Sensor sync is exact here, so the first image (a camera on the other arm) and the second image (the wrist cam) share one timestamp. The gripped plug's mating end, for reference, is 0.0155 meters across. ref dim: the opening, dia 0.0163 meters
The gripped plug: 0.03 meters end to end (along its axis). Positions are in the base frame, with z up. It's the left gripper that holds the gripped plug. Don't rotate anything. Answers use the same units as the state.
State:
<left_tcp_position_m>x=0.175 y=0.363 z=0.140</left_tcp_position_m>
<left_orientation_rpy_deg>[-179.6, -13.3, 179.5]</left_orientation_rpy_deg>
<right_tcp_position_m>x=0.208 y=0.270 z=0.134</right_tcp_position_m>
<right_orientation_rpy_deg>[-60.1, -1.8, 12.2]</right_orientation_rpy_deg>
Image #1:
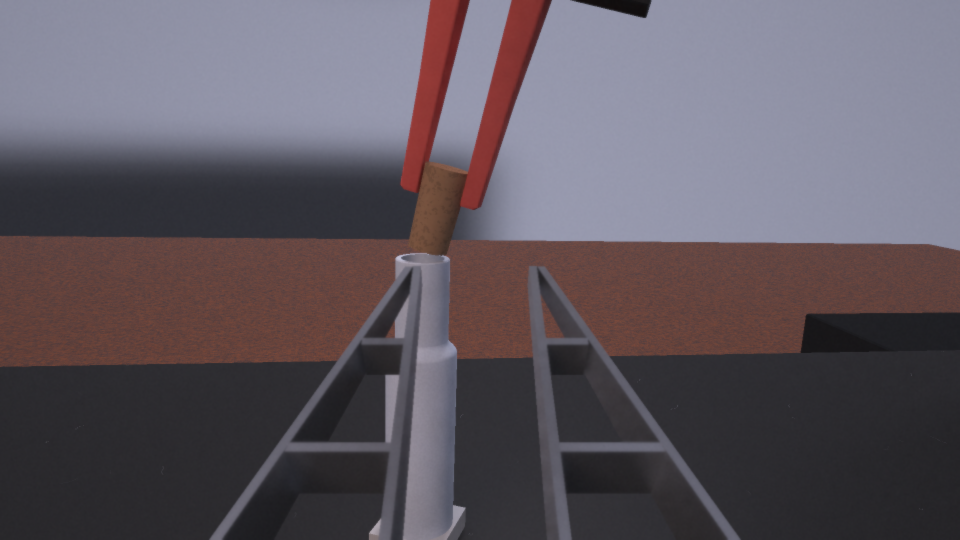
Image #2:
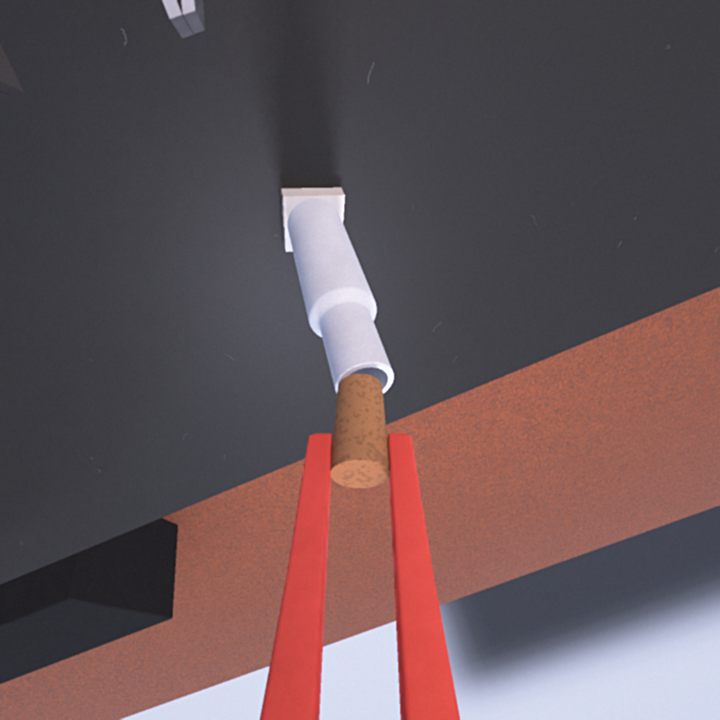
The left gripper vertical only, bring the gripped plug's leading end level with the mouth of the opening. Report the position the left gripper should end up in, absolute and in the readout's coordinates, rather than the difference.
x=0.175 y=0.363 z=0.136
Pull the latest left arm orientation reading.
[-179.6, -13.3, 179.5]
